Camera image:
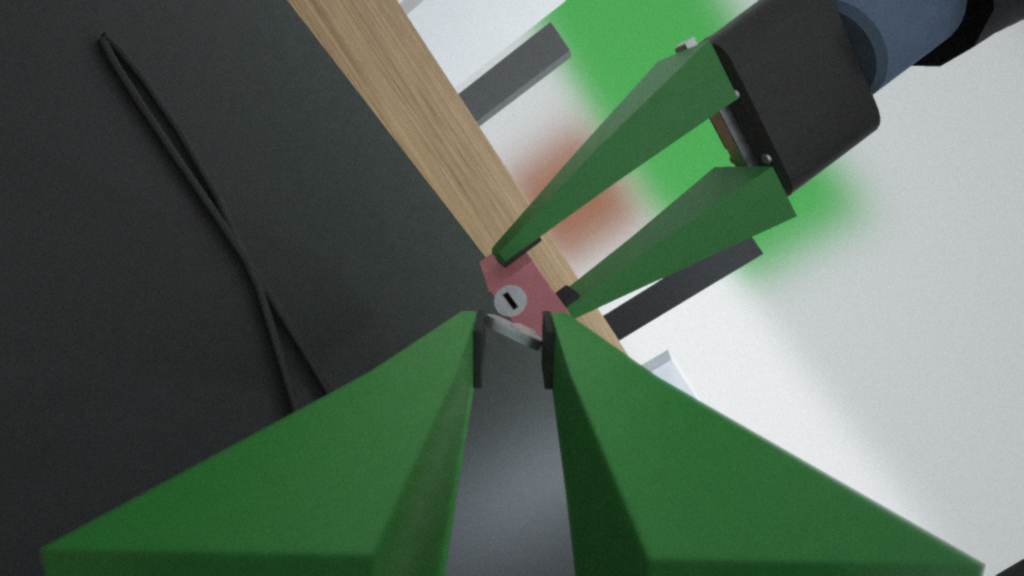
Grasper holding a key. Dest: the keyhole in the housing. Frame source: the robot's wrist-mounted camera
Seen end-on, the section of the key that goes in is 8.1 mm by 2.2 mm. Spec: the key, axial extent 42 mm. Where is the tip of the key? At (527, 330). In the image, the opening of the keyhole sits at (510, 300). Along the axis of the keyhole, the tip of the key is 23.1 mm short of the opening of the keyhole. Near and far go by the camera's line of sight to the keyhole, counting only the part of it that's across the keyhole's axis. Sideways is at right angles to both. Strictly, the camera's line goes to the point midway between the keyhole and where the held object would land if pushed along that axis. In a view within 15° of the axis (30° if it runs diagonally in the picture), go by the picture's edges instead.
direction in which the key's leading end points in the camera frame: [0.15, 0.06, 0.99]
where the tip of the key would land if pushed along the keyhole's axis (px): (519, 311)

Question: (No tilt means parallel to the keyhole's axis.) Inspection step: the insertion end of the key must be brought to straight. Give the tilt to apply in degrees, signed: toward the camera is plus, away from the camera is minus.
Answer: 24°

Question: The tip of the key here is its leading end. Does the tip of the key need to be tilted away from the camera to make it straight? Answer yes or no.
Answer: no

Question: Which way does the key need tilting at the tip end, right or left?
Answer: Left

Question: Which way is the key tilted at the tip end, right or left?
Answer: Right

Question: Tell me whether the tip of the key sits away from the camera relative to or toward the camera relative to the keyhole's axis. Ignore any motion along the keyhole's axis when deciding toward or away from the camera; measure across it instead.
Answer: away

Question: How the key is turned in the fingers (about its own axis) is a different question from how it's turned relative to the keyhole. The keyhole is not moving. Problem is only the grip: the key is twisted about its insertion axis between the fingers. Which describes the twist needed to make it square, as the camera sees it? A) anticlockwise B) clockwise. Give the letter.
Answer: A

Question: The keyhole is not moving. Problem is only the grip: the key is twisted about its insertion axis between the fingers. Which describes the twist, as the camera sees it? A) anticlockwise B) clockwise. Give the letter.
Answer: B

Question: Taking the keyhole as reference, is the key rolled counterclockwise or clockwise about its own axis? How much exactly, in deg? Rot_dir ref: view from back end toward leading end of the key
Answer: 30° counterclockwise

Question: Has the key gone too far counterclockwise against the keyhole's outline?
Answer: Yes
